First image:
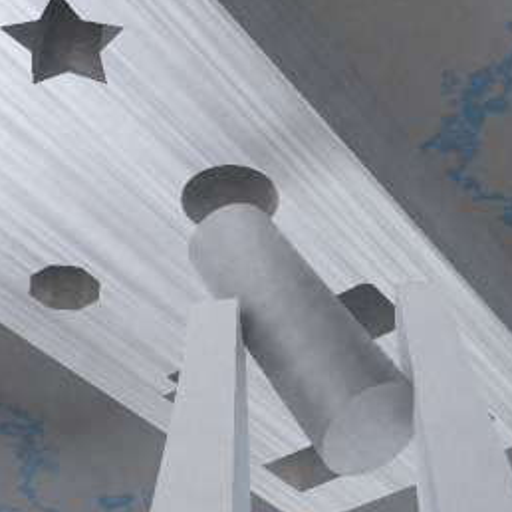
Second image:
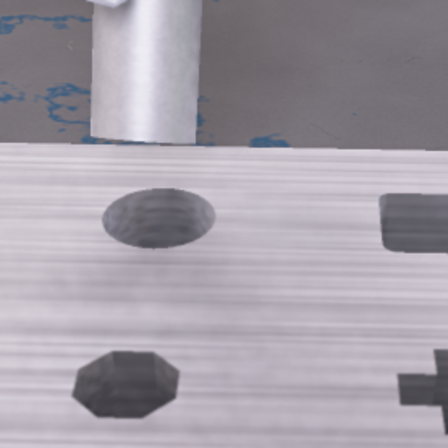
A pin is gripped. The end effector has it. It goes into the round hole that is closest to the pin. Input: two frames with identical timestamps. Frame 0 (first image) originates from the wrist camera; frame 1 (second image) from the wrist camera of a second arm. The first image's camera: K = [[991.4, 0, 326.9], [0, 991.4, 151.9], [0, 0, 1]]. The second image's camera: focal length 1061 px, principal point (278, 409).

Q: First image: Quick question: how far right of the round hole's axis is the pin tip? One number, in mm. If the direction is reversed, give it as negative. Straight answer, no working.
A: 0.1
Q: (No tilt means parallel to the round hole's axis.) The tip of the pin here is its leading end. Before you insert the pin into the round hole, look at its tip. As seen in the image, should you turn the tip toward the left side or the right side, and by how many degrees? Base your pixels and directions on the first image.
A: The right side, 23 degrees
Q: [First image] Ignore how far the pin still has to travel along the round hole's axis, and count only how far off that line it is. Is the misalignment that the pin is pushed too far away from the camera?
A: No
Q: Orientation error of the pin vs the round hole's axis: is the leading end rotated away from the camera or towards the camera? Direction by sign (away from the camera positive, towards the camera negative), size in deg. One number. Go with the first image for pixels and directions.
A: 14
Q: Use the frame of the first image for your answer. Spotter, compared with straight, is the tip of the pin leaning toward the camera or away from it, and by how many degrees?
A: Away from the camera, 14°
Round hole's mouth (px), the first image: (230, 200)
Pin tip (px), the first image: (230, 243)
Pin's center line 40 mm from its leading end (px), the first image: (359, 411)
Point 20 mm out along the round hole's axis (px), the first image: (230, 297)
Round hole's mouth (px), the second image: (159, 217)
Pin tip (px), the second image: (143, 139)
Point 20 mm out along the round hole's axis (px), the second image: (148, 79)
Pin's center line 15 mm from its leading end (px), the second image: (147, 19)
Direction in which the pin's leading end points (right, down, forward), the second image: [-0.07, 0.96, 0.27]
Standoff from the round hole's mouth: 11.1 mm
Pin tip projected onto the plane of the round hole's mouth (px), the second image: (149, 212)
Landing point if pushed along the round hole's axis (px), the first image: (230, 192)
